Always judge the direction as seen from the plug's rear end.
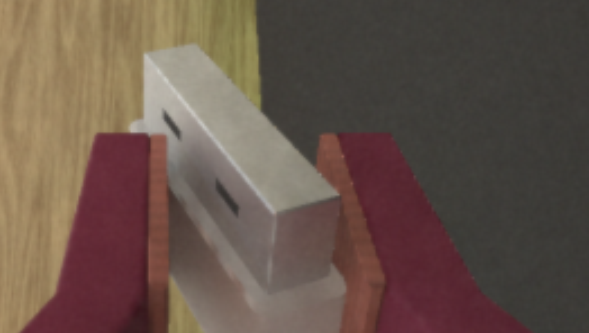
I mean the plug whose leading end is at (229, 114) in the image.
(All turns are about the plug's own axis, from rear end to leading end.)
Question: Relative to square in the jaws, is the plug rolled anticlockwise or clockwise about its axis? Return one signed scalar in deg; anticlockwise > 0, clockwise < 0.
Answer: -22
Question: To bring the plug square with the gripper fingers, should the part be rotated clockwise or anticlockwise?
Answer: Anticlockwise
